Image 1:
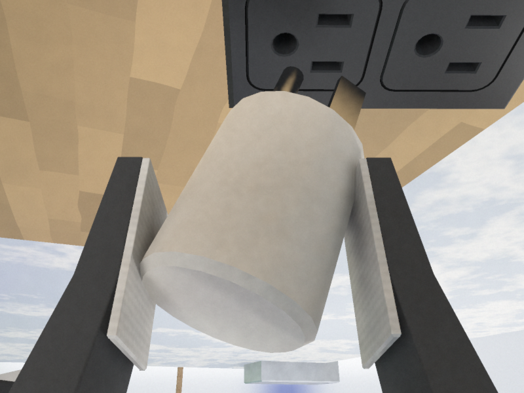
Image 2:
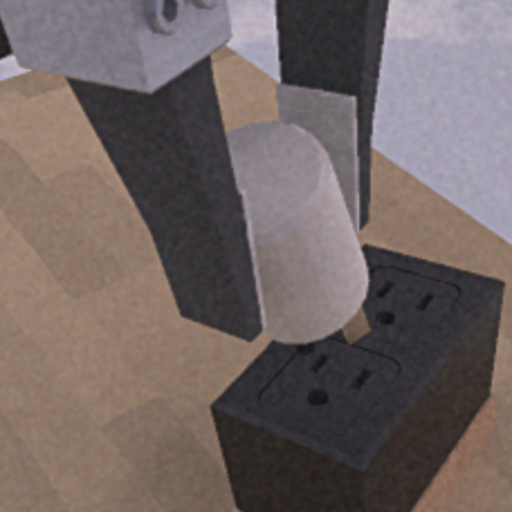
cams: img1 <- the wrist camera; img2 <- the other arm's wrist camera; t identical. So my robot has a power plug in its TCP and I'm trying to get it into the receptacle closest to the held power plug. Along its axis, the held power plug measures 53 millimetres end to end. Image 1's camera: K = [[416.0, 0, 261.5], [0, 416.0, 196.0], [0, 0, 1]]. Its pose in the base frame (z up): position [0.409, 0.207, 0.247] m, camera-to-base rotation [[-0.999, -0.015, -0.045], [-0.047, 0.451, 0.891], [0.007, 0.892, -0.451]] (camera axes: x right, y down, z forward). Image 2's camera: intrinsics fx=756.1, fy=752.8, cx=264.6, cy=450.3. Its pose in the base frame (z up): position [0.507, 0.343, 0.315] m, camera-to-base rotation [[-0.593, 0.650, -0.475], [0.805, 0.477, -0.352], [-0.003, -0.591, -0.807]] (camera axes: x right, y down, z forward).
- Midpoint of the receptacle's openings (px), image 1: (309, 44)
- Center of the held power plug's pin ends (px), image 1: (315, 89)
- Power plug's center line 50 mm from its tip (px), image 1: (228, 293)
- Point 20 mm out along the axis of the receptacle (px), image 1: (316, 101)
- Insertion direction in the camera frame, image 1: [-0.01, -0.81, 0.58]
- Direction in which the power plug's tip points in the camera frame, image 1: [0.34, -0.76, 0.56]
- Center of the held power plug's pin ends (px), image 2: (326, 333)
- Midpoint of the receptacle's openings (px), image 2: (329, 382)
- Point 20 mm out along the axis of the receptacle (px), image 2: (324, 321)
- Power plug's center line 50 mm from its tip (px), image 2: (257, 191)
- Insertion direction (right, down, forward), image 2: [0.13, 0.65, 0.75]
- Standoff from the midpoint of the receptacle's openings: 16 mm
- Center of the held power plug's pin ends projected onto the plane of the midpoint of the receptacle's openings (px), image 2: (330, 381)
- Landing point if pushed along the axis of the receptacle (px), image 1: (310, 45)

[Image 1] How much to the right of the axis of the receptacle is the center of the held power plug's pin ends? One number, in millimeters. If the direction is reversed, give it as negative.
0

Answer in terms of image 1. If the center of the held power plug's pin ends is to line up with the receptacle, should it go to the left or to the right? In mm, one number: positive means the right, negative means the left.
0

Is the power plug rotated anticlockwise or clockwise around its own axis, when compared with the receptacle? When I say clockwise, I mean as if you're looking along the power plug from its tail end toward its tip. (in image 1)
Clockwise

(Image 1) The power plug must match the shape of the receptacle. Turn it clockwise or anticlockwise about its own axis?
Anticlockwise

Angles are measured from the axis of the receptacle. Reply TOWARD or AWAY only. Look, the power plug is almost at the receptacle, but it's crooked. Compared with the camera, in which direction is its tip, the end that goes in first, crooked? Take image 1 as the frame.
AWAY

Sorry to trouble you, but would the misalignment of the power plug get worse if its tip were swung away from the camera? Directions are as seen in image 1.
Yes

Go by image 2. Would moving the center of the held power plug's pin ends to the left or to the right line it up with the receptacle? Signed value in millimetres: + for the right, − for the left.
0
